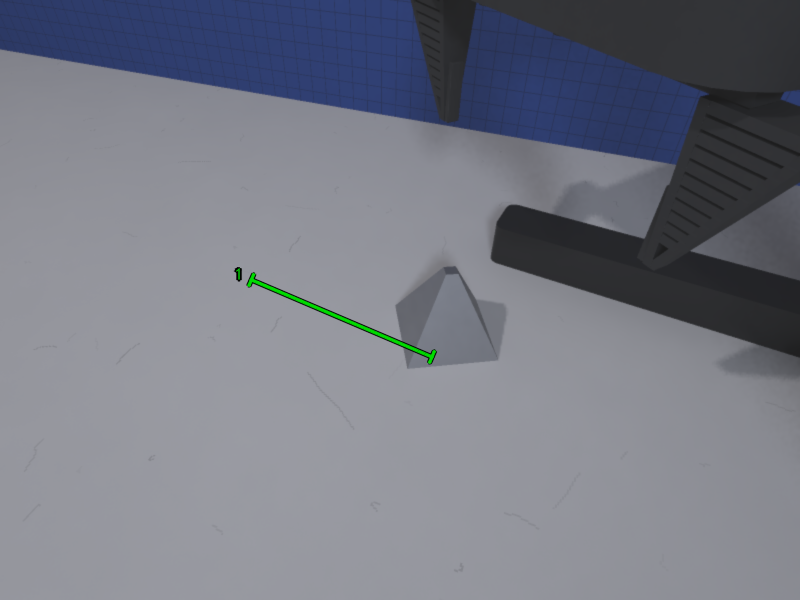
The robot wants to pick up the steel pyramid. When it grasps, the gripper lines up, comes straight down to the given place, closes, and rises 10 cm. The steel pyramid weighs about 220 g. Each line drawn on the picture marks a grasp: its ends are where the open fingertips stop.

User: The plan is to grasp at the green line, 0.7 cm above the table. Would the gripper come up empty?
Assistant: Yes

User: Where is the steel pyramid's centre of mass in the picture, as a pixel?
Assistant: [445, 315]
